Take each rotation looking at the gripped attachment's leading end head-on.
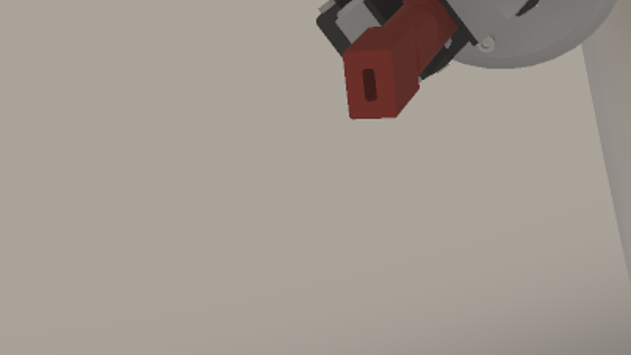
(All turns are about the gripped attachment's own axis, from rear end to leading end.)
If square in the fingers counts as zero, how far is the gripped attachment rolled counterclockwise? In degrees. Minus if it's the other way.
-32
